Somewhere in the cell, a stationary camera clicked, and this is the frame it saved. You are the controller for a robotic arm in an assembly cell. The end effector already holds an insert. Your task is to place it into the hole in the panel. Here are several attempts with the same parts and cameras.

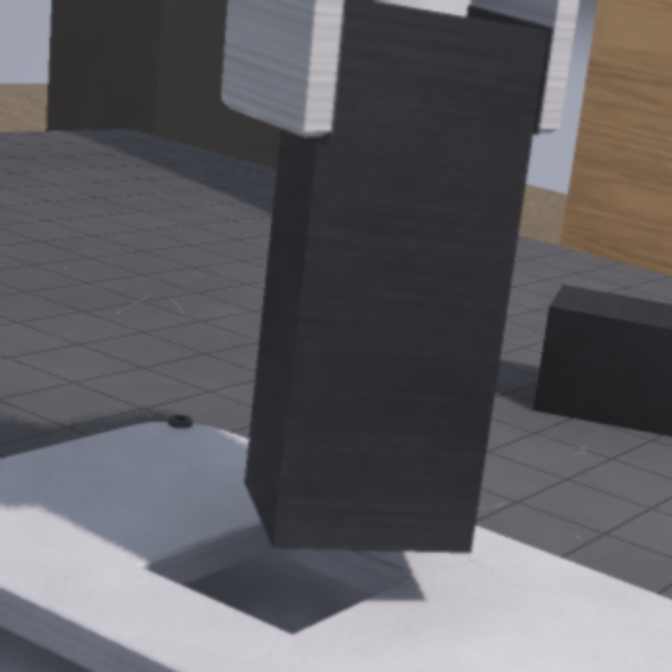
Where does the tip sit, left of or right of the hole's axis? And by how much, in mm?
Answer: 11.1 mm right
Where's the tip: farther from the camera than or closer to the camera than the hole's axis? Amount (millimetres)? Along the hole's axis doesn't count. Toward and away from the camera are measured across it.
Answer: 0.5 mm farther
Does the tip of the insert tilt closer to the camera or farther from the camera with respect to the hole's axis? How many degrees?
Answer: 4 deg closer
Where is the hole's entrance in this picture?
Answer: [281, 569]

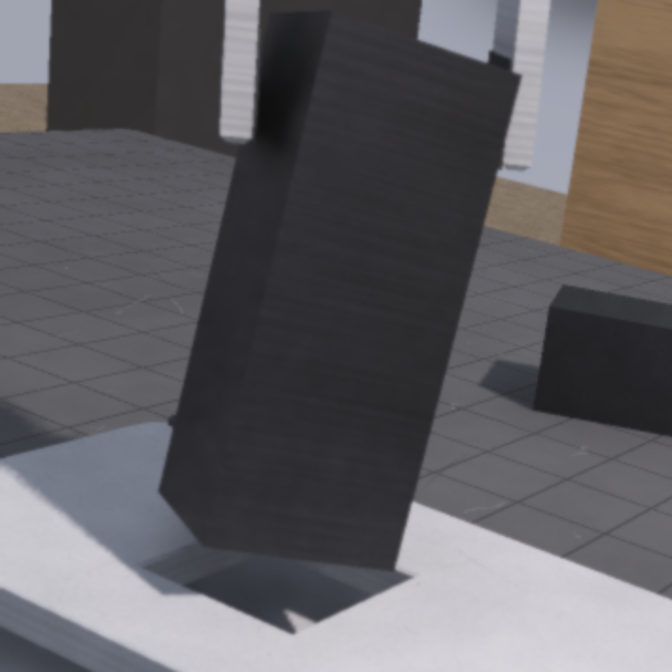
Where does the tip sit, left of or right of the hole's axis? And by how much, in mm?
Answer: 1.9 mm left
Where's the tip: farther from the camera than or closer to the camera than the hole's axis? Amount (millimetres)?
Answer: 2.0 mm farther
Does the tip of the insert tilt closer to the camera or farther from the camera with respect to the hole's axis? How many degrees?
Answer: 10 deg closer
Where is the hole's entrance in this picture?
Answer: [281, 569]

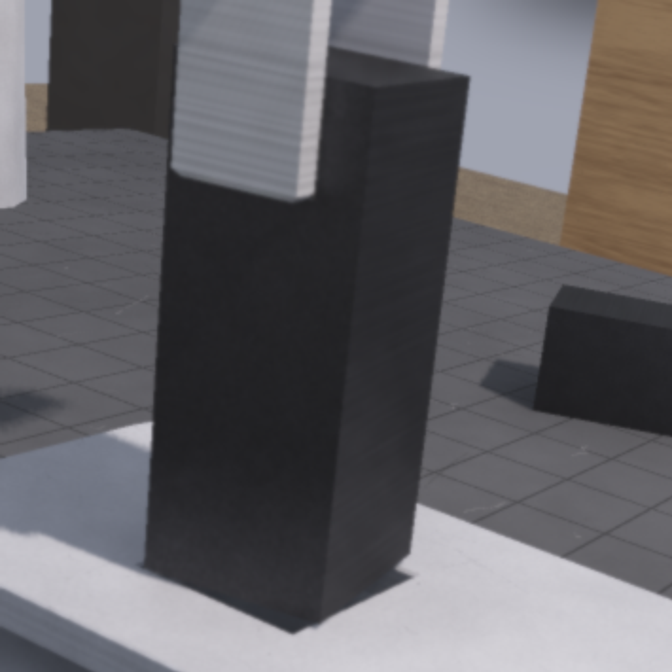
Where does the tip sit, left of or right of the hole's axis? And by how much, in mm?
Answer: 0.0 mm
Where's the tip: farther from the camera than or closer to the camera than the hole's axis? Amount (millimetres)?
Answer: 0.1 mm farther
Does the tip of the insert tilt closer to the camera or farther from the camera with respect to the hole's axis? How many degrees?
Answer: 1 deg farther
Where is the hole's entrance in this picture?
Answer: [281, 569]

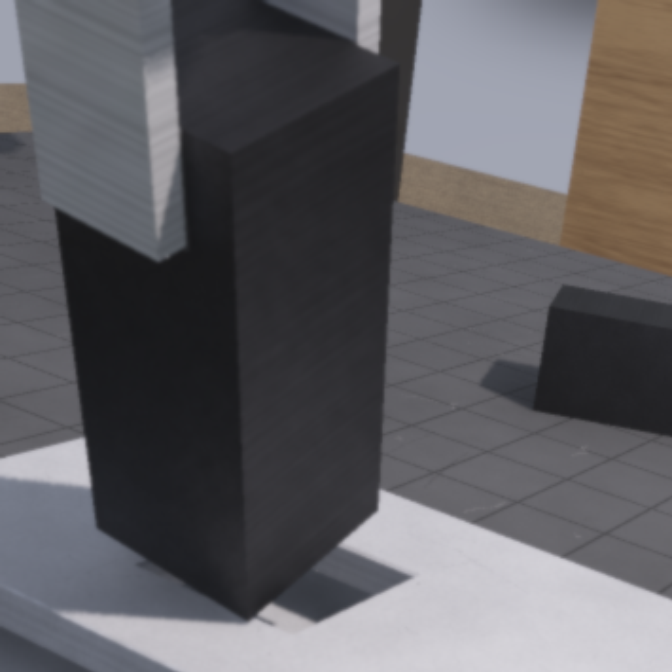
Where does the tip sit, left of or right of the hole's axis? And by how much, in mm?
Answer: 7.4 mm left
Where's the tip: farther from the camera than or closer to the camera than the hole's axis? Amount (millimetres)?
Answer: 0.4 mm closer
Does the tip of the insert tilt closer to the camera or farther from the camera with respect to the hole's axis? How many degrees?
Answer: 22 deg farther
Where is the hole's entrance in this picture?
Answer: [281, 569]

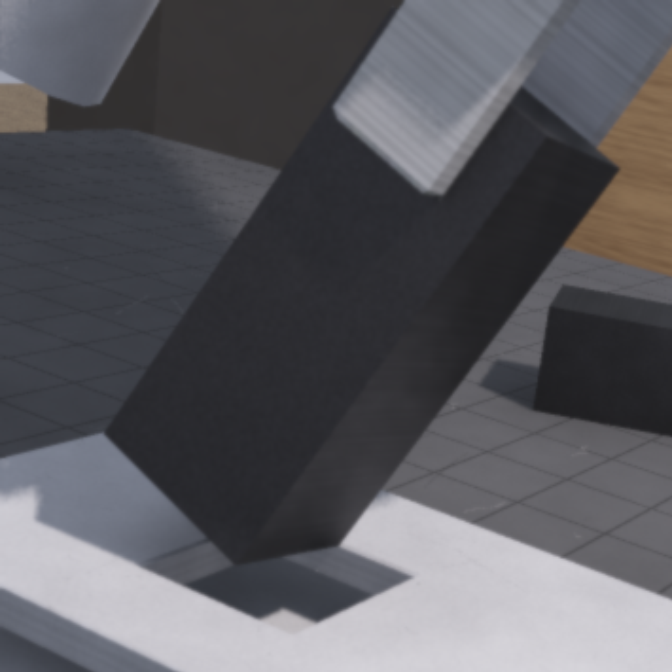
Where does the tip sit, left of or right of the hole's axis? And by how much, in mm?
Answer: 10.3 mm left
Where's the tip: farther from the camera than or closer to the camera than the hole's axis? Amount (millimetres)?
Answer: 7.5 mm farther
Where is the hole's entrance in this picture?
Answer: [281, 569]

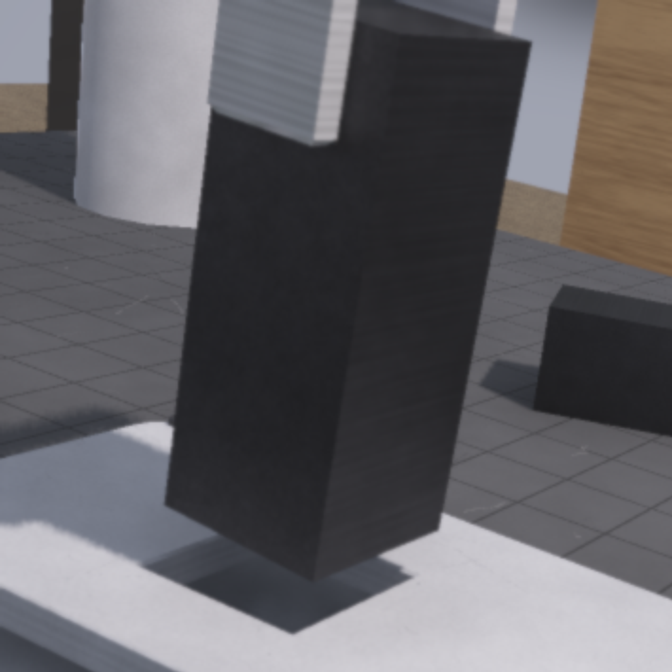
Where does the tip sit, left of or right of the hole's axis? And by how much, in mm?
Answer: 3.0 mm right
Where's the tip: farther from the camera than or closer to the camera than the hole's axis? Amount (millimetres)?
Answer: 0.5 mm closer
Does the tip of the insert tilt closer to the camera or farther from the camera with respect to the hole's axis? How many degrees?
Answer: 2 deg farther
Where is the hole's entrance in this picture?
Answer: [281, 569]

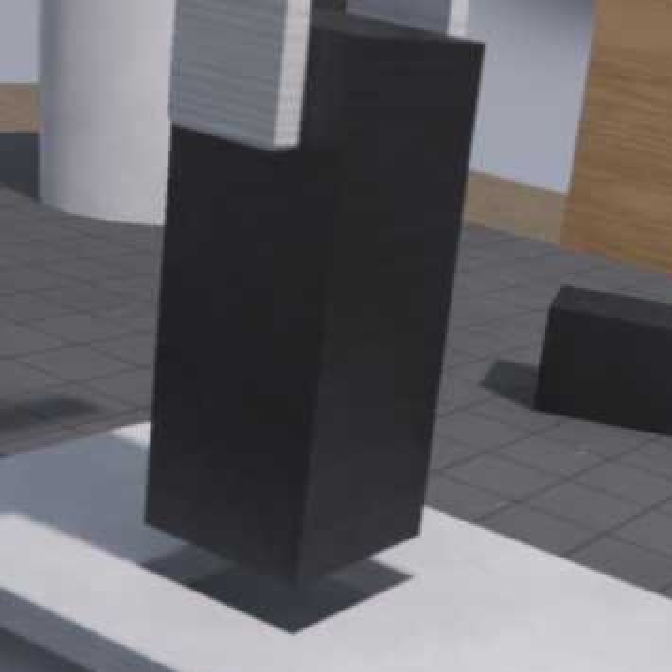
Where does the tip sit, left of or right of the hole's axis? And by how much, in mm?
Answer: 0.0 mm
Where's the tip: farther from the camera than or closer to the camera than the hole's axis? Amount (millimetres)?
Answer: 0.0 mm
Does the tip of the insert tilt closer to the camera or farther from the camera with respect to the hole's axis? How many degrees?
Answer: 0 deg
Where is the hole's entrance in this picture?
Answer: [281, 569]

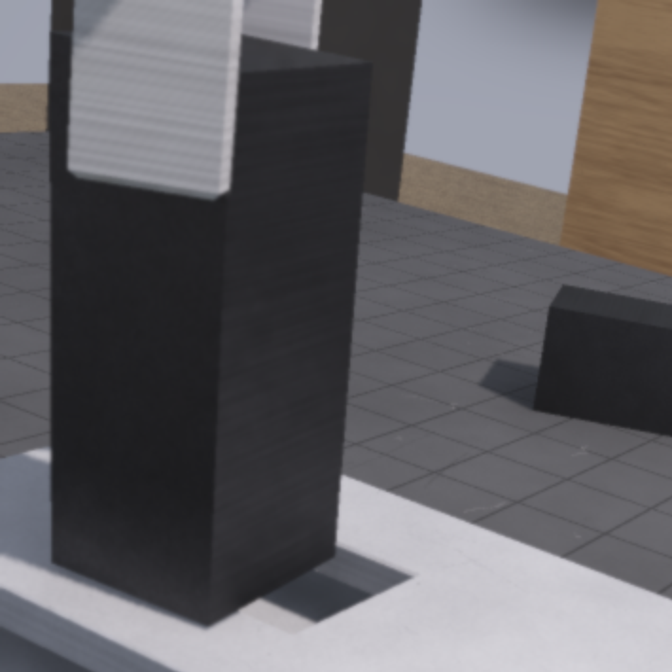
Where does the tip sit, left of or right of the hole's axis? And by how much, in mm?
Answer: 13.8 mm left
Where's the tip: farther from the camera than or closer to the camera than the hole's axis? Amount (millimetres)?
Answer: 1.6 mm closer
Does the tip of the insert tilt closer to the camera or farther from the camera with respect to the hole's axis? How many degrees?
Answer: 2 deg farther
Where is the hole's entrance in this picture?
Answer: [281, 569]
